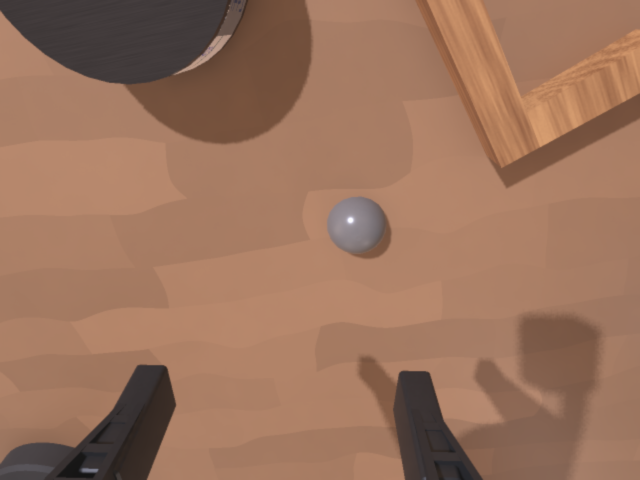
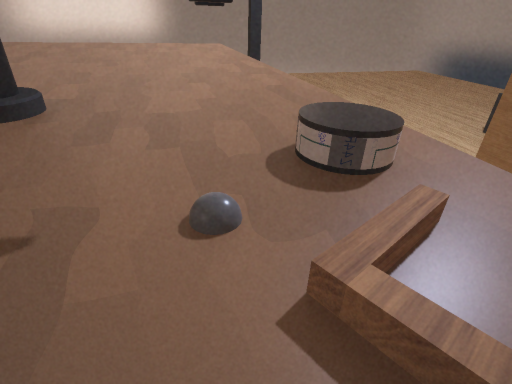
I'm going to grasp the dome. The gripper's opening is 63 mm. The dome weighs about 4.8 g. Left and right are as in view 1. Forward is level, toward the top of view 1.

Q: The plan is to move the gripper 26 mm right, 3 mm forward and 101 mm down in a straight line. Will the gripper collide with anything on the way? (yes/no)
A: no
